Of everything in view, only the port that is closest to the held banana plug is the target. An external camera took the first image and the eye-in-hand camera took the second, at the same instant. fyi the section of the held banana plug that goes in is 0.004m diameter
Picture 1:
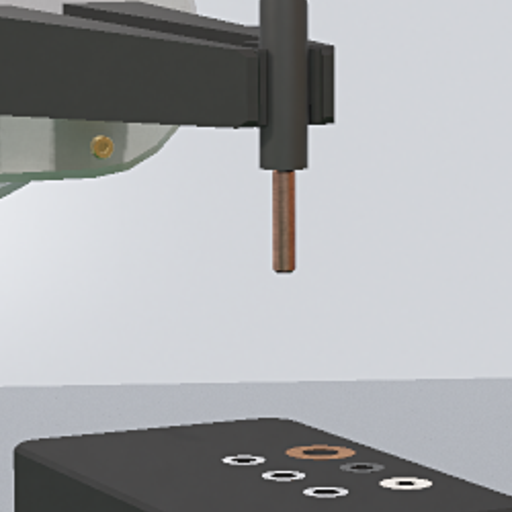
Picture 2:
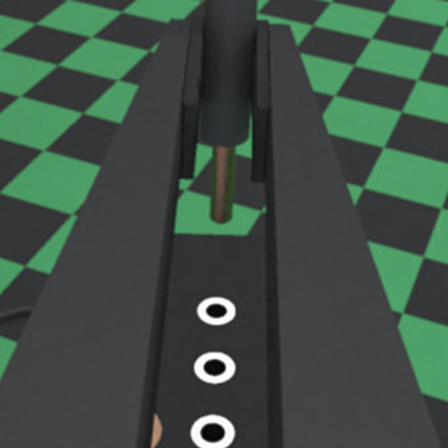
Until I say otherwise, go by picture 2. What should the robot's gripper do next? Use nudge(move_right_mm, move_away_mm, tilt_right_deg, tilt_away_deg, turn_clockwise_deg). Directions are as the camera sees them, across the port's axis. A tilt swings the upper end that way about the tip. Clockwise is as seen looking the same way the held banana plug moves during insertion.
nudge(0.2, -0.2, 0, 0, 0)
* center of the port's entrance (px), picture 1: [283, 475]
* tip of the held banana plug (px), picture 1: [284, 272]
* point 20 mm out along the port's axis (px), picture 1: [283, 362]
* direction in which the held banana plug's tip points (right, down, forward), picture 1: [0.01, 0.99, 0.13]
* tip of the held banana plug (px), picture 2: [220, 219]
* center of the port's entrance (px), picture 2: [214, 367]
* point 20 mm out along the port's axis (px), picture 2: [218, 288]
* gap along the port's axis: 35.6 mm
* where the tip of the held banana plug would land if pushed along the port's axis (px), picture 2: [213, 366]
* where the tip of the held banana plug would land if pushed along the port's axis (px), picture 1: [285, 475]
